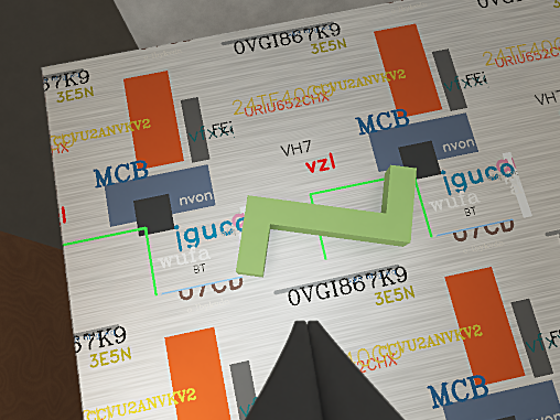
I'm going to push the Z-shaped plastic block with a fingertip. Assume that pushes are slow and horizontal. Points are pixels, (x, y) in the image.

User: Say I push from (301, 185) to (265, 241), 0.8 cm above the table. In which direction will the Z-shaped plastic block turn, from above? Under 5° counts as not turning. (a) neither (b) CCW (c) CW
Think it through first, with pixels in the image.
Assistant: In the image, it goes mostly down.
The center of mass is at (326, 221).
The push's line passes left of the center of mass.
Pushing down, left of the center of mass, turns it counterclockwise.
Answer: b
